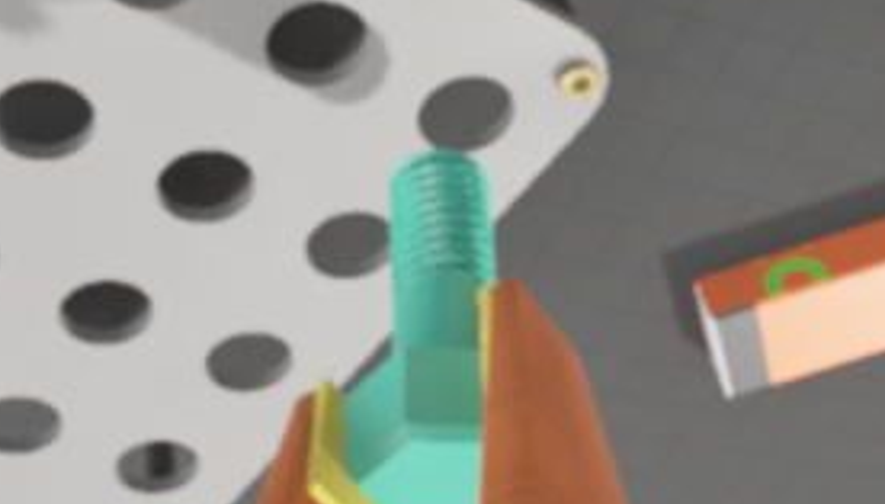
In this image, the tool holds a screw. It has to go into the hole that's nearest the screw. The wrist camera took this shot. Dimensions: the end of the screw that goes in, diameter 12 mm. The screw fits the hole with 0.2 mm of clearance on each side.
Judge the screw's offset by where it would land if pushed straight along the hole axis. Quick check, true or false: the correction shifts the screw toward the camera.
False
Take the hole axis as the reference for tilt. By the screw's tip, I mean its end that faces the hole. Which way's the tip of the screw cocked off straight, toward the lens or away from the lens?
Toward
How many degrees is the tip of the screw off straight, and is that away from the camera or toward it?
4°, toward the camera
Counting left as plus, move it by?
-5.2 mm
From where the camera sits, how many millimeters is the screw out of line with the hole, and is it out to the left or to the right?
5.2 mm, to the left
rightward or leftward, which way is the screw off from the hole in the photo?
leftward
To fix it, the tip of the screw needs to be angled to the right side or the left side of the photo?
It needs to be angled to the left side.
